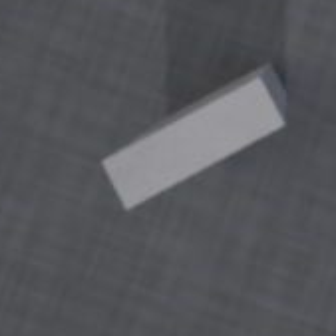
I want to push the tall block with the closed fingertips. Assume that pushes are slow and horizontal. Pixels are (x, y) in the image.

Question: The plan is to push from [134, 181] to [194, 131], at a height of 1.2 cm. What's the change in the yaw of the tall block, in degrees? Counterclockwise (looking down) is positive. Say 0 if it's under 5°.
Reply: 0
